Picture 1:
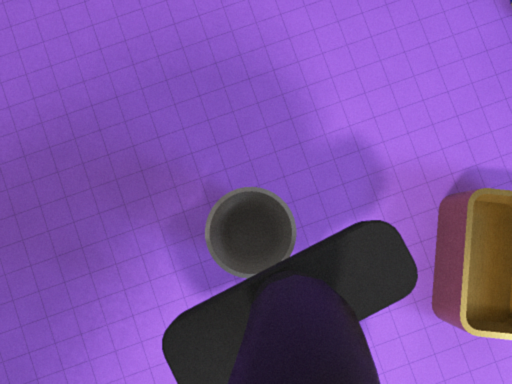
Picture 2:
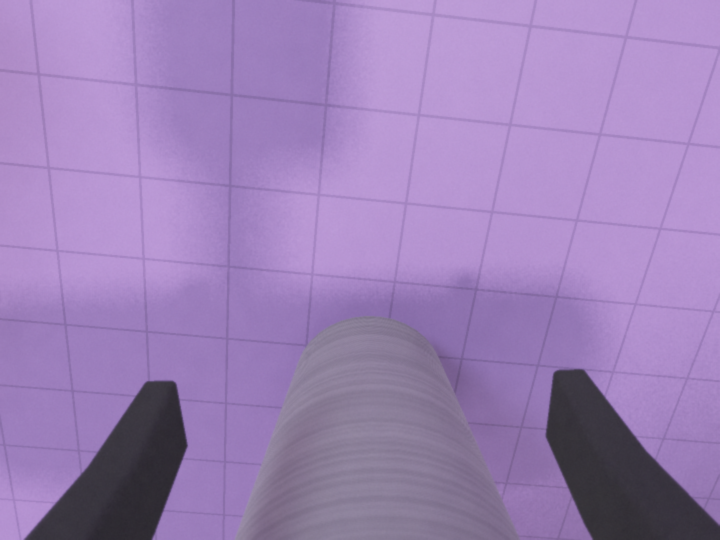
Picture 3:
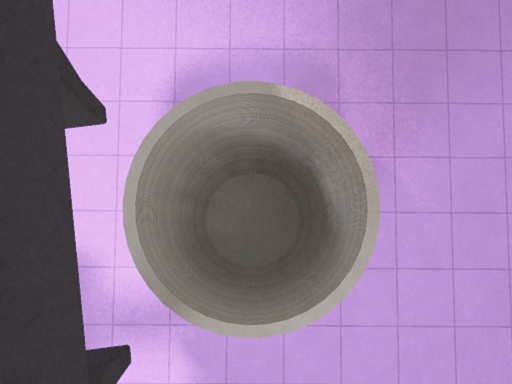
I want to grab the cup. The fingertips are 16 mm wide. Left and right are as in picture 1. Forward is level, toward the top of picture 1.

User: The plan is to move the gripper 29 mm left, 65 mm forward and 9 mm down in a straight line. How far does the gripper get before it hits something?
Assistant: About 26 mm
